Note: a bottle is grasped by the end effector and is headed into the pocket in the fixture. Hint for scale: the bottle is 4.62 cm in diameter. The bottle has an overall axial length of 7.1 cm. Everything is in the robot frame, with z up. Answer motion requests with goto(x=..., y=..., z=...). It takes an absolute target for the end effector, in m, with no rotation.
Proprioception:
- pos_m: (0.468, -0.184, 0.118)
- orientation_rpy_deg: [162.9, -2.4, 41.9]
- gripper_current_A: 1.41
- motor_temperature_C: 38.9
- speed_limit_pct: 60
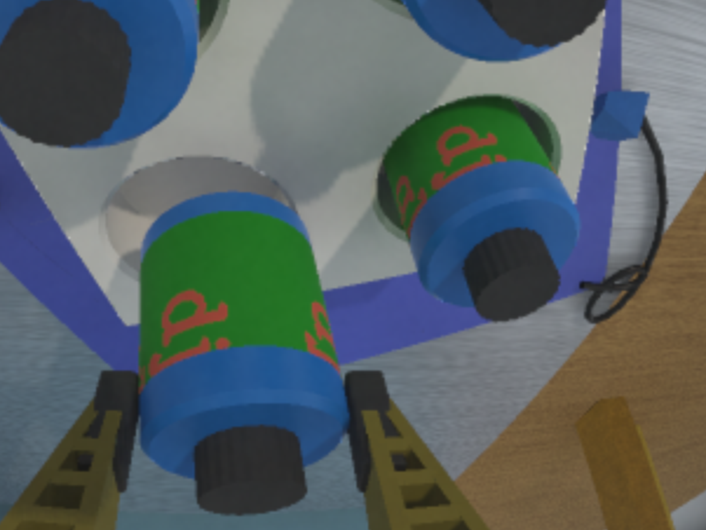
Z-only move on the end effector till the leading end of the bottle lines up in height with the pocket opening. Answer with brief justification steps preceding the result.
Now at (0.468, -0.184, 0.118)
Move by (0.000, 0.000, -0.013)
x: 0.468 + 0.000 = 0.468
y: -0.184 + 0.000 = -0.184
z: 0.118 - 0.013 = 0.105
So: goto(x=0.468, y=-0.184, z=0.105)
